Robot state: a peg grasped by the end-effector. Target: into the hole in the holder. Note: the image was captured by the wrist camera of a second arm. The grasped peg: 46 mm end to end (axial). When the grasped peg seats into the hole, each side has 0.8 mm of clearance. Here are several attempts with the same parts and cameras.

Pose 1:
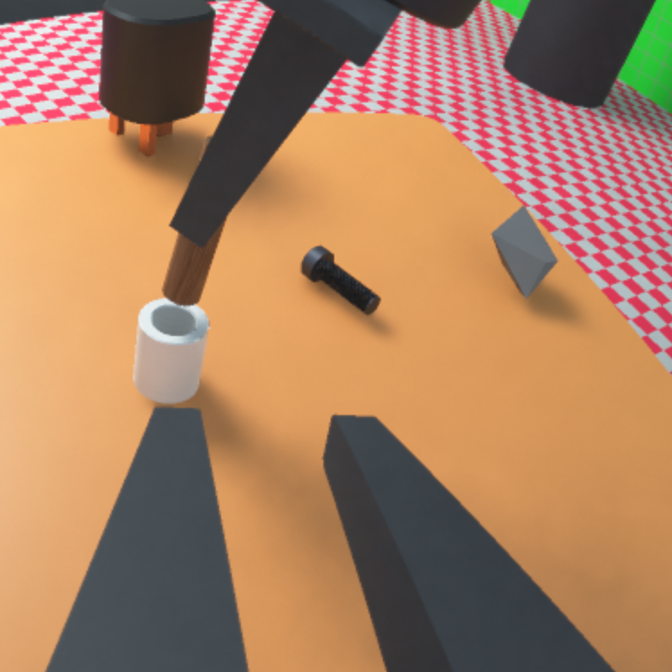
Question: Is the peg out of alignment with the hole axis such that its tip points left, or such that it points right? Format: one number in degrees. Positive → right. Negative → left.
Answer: -8

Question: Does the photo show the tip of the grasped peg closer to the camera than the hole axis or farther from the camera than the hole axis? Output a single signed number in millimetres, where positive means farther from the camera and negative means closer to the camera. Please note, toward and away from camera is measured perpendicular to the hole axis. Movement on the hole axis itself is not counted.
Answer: 2.7
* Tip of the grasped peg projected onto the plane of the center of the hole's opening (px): (178, 314)
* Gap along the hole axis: 7.4 mm

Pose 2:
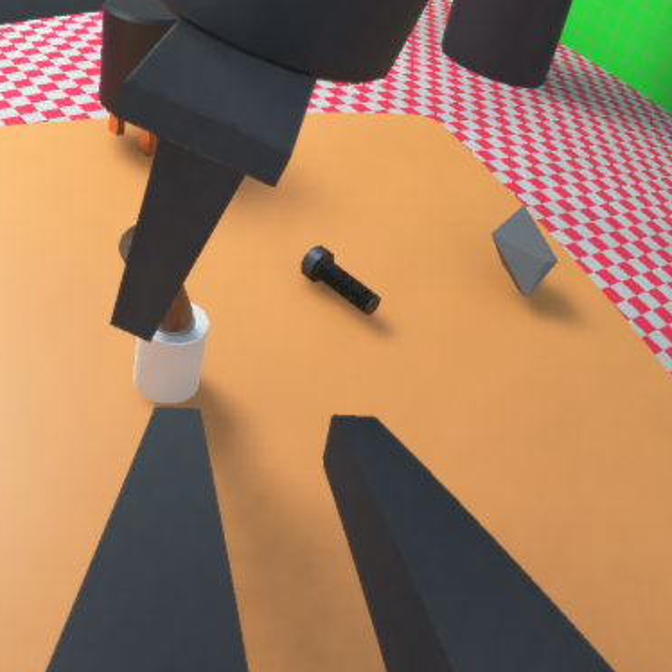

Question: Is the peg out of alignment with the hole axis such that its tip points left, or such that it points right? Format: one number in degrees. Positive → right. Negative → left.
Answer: 11

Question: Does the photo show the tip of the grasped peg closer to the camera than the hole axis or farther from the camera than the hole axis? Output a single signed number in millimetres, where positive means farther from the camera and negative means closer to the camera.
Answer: -1.8
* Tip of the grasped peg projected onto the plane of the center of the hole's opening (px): (172, 323)
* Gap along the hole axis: 3.6 mm

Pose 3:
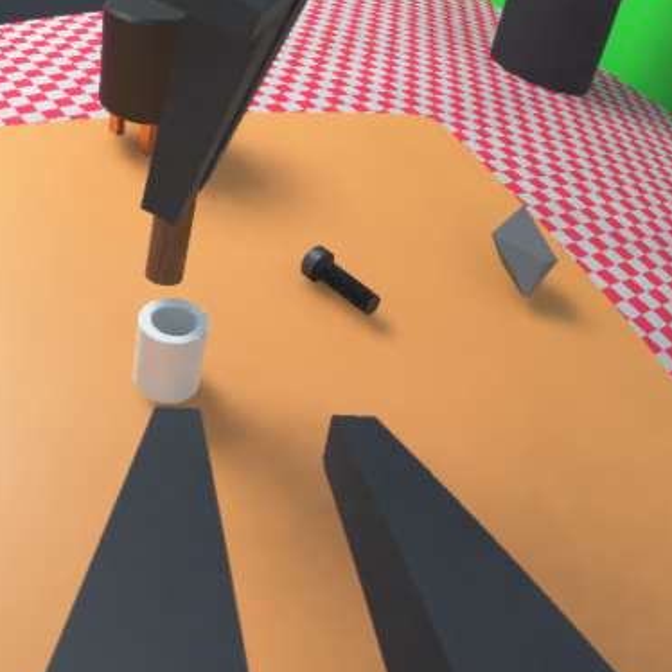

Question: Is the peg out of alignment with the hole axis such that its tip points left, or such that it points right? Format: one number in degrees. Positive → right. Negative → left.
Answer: -2

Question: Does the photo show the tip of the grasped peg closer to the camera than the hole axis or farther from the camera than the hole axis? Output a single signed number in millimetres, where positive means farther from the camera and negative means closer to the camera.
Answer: 10.7
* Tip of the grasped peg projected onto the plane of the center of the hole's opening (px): (161, 293)
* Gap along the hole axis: 6.6 mm
